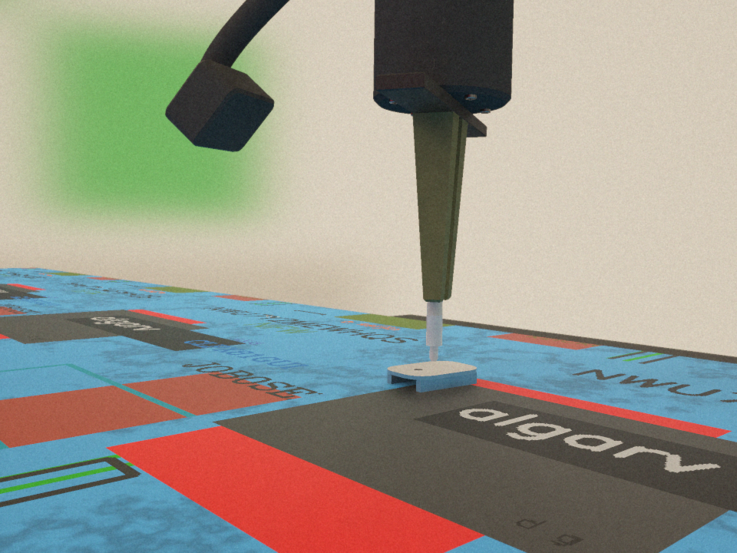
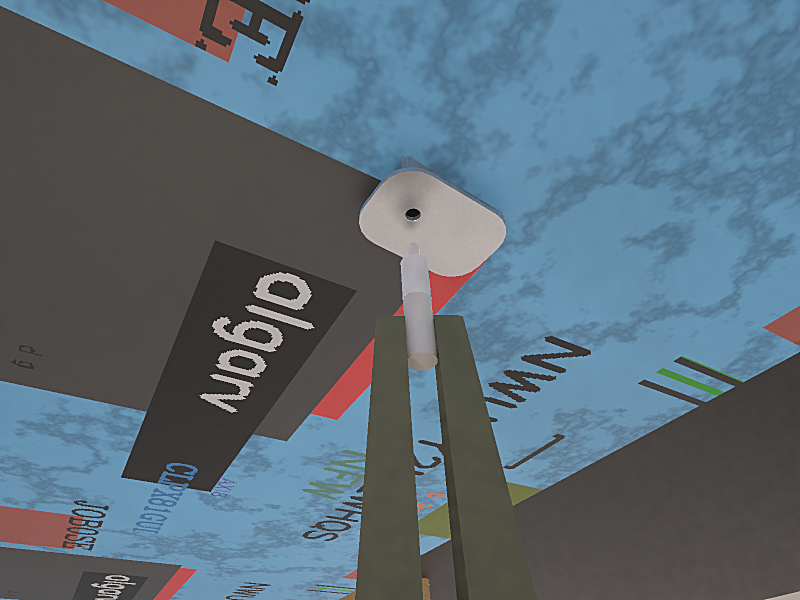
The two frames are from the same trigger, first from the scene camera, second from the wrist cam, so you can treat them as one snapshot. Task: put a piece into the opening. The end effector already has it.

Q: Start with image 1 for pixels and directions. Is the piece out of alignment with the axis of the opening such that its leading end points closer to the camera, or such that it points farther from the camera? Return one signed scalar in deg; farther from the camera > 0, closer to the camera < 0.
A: 0

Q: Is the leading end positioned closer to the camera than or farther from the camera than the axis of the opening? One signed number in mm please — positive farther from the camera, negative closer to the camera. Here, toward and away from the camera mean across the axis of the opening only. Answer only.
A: -2.0

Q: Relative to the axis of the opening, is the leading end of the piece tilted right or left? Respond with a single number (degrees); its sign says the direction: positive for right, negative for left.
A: 0

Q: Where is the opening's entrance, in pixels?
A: (418, 369)

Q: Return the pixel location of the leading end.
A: (433, 360)

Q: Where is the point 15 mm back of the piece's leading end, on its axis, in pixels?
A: (434, 328)

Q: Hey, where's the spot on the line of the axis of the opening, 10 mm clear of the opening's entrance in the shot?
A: (418, 347)

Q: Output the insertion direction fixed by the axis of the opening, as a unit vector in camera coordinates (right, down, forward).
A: [-0.01, 1.00, 0.06]

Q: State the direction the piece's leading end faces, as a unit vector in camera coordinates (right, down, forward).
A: [-0.01, 1.00, 0.06]

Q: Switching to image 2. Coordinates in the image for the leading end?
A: (412, 245)

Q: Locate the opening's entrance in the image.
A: (413, 215)

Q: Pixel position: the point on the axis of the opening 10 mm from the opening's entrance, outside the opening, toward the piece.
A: (415, 238)

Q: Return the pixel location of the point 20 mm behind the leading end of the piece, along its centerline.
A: (416, 297)

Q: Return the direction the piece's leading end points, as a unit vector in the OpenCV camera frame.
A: [-0.04, -0.74, 0.67]

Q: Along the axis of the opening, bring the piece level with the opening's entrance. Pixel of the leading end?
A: (411, 235)

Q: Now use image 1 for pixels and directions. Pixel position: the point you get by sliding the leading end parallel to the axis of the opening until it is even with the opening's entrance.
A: (433, 370)

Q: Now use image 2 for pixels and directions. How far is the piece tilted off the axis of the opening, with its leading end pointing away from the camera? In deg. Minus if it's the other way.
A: 0

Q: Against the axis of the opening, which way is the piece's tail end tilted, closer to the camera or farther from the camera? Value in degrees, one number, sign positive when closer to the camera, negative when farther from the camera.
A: 0
